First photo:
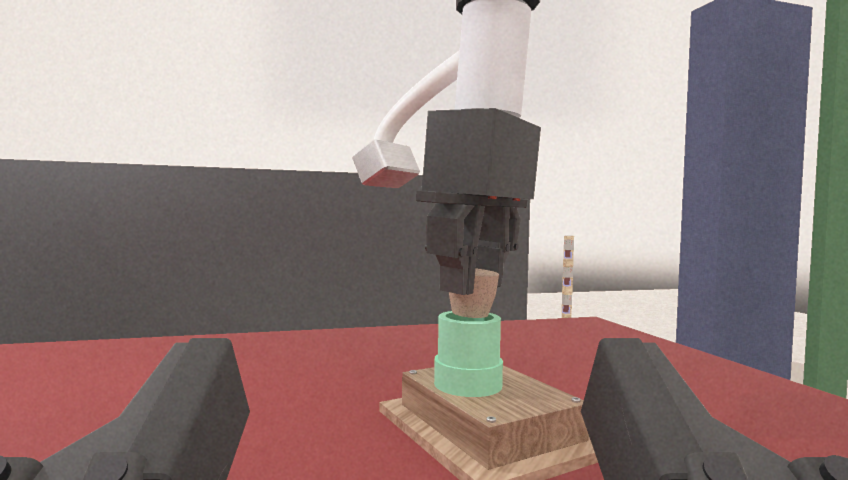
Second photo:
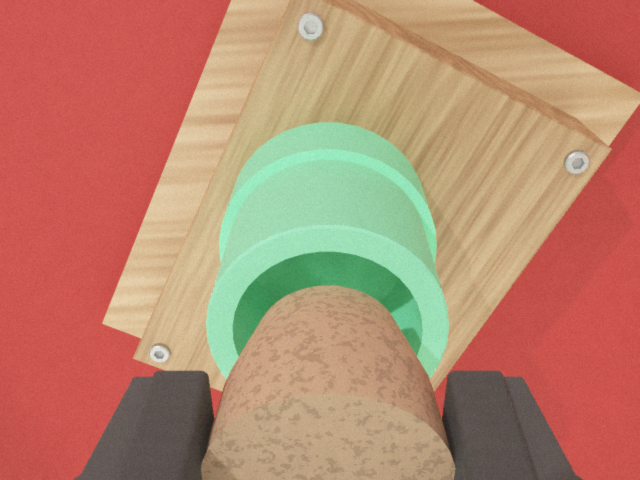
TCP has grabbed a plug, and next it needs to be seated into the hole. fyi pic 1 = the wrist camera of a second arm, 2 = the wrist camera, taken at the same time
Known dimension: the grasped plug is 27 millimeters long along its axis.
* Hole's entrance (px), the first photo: (469,316)
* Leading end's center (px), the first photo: (470,313)
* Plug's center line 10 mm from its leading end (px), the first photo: (471,297)
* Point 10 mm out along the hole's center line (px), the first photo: (469,300)
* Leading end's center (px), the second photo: (328,343)
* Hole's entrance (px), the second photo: (327,334)
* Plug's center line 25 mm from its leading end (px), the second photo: (328,474)
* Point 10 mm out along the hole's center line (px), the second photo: (327,374)
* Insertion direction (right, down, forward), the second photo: [0.00, -0.47, 0.88]
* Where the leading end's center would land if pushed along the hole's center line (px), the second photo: (328,336)
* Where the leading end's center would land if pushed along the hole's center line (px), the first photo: (469,316)

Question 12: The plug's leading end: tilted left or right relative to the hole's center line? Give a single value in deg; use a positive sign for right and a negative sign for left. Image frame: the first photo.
-3.7

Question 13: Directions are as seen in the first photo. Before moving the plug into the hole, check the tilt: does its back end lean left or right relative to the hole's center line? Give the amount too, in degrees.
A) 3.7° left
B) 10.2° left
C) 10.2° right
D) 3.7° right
D

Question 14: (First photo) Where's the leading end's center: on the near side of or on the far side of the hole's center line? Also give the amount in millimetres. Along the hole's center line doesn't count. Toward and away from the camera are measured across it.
0.0 mm

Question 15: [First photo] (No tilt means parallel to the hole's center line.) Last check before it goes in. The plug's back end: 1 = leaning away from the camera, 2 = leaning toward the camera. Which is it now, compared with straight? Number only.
2

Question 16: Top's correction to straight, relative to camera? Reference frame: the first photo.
1.9° away from the camera.

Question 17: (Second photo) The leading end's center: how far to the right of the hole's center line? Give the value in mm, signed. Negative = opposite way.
0.1
